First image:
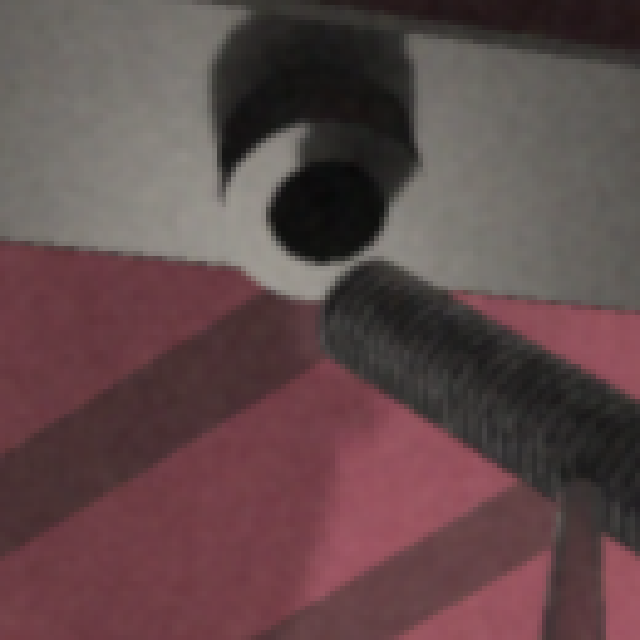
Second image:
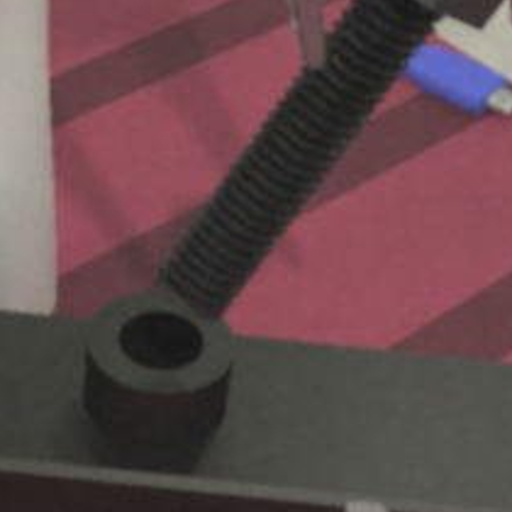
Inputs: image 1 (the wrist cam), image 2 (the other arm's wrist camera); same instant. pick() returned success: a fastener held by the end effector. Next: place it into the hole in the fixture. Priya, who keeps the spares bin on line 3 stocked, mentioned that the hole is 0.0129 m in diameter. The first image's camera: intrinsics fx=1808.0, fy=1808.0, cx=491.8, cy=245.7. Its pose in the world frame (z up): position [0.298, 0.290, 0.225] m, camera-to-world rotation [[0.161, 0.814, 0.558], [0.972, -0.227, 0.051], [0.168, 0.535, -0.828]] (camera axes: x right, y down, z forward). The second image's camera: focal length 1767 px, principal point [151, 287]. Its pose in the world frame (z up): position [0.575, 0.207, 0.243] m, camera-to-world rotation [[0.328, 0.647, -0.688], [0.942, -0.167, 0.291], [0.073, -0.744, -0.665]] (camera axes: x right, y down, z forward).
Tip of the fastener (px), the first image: [362, 311]
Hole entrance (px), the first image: [327, 213]
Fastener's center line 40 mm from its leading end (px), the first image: [633, 473]
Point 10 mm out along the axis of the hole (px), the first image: [336, 265]
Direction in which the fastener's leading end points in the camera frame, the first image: [-0.63, -0.32, 0.70]
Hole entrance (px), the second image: [161, 340]
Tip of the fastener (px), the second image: [187, 295]
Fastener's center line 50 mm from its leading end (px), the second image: [393, 13]
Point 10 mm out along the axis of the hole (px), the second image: [166, 290]
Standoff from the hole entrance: 12.6 mm
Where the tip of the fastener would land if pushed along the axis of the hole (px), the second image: [180, 358]
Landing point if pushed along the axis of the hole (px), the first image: [349, 244]

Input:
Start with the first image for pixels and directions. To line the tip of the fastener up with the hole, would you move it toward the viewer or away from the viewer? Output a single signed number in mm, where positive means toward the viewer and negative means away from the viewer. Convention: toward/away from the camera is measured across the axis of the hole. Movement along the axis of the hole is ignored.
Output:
4.4

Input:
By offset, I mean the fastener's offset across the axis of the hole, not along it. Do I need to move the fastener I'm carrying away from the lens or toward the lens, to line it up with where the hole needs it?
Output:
I need to move it toward the lens.

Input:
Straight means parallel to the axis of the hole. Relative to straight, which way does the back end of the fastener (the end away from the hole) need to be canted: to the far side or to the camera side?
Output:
Far side

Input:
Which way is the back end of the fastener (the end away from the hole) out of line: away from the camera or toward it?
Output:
Toward it

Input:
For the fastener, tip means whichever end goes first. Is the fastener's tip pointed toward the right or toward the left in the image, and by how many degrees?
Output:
Toward the left, 30.3°

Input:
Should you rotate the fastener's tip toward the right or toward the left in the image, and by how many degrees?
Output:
Toward the right, 30.3°

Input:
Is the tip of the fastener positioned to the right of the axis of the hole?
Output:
Yes

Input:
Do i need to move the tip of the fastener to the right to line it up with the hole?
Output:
No

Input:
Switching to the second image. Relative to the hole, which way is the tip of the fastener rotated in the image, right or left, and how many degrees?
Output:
Left, 26.9 degrees

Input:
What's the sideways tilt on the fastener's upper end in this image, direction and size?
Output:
Right, 26.9°
